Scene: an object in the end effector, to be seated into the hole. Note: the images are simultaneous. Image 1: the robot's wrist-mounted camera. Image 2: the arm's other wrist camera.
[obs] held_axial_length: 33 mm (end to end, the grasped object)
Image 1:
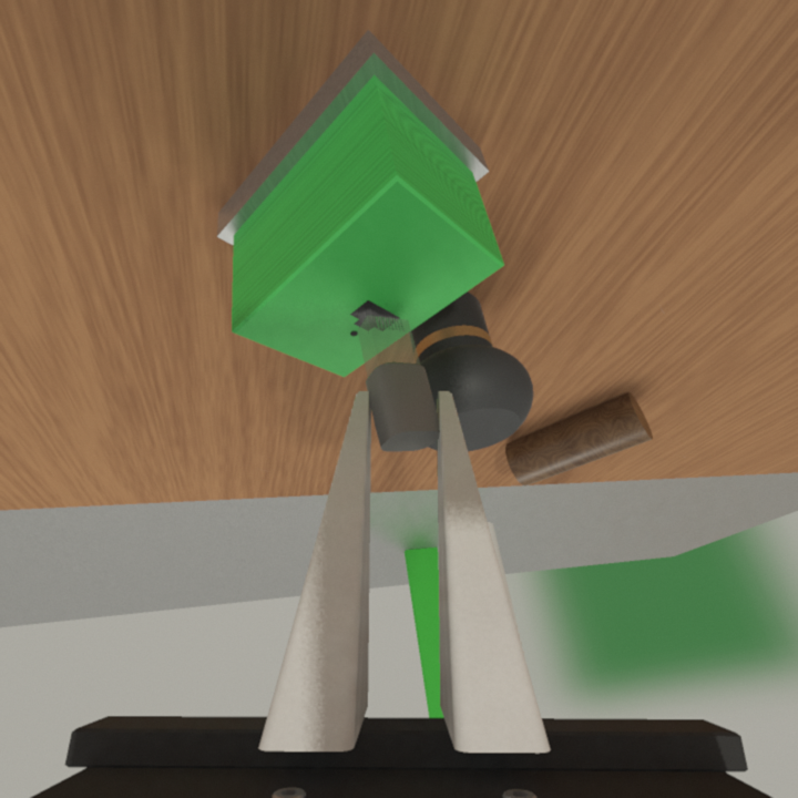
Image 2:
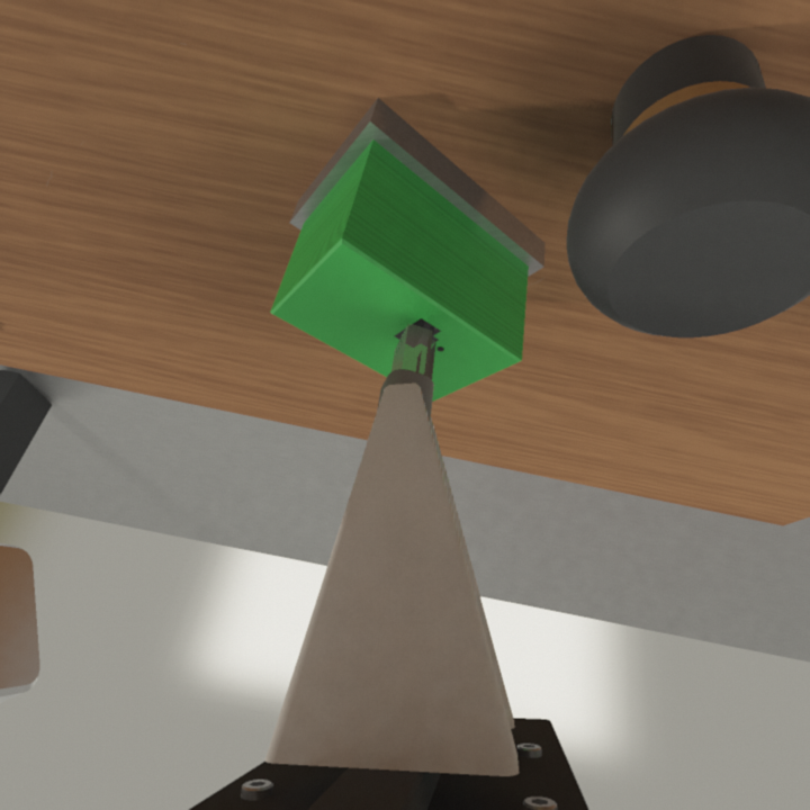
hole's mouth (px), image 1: [375, 316]
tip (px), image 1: [382, 324]
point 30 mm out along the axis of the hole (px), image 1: [391, 417]
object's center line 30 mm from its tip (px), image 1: [408, 430]
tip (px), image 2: [413, 339]
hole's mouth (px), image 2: [417, 333]
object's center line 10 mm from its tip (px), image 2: [409, 370]
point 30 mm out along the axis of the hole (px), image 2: [397, 433]
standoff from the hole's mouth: 3.2 mm
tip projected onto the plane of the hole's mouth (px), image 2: [415, 330]
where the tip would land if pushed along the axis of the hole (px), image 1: [381, 314]
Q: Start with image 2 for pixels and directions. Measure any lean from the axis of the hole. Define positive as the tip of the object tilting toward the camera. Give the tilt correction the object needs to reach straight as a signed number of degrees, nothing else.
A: 4.7
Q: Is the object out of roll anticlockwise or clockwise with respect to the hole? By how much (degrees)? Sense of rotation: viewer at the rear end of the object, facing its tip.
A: anticlockwise, 20.2°
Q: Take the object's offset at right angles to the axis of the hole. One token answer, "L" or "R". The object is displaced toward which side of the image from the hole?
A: L
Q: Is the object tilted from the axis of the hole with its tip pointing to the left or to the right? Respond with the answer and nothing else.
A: left
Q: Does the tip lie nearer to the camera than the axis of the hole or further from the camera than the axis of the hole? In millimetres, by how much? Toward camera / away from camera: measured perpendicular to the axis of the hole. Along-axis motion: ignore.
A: nearer, 1.3 mm
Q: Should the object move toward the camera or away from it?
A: away
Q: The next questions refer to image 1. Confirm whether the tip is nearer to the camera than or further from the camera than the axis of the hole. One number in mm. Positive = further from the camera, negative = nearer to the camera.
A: -0.2
